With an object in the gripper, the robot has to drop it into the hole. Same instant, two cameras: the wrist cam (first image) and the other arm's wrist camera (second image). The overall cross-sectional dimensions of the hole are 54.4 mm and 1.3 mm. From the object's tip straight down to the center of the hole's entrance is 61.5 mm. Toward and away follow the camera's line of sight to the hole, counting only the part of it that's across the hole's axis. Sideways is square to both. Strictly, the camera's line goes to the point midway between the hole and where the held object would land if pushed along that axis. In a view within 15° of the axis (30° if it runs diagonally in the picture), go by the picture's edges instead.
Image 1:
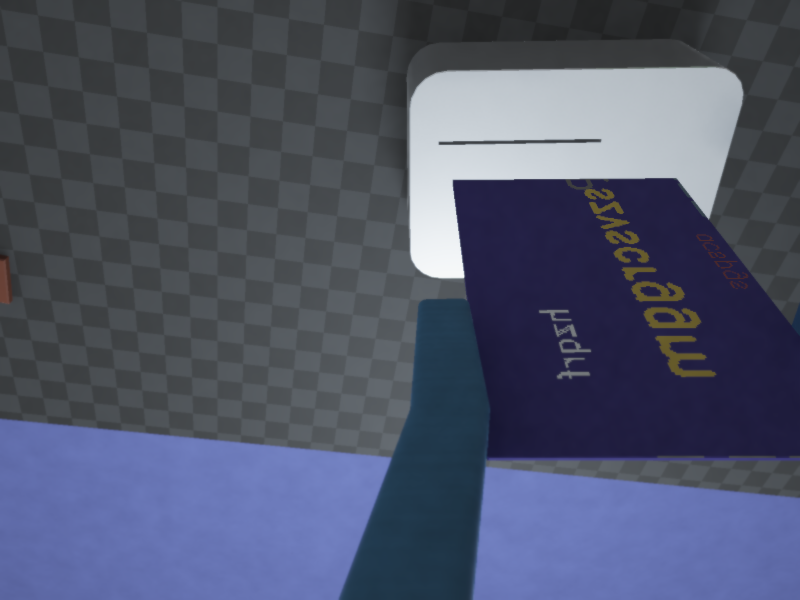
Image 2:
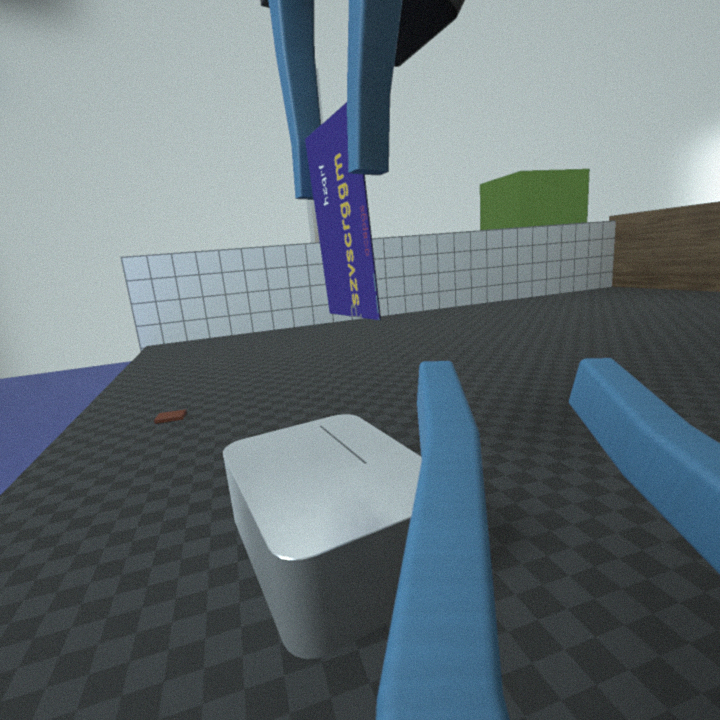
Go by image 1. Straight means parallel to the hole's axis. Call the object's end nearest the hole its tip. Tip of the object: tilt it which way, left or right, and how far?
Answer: 2° to the left
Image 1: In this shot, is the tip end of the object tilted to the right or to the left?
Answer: It's tilted to the right.
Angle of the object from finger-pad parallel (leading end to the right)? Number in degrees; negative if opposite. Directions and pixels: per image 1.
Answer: +1
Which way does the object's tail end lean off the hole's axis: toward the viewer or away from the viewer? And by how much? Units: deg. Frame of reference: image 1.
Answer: Away, 1 degree
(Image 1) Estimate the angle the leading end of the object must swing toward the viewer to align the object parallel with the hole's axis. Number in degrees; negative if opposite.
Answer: -1
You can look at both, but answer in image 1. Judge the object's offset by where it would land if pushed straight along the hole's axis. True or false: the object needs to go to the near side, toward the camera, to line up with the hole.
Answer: False
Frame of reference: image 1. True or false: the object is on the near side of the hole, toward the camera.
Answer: True
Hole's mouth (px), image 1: (519, 142)
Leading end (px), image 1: (563, 180)
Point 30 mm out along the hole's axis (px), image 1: (537, 178)
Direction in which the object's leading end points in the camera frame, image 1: [0.01, -0.59, 0.81]
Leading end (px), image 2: (352, 316)
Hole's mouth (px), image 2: (340, 442)
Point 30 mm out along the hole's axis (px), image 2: (334, 385)
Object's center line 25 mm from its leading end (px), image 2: (345, 263)
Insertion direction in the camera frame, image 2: [0.08, 0.97, 0.24]
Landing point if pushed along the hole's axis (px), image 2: (362, 435)
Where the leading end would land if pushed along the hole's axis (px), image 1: (520, 102)
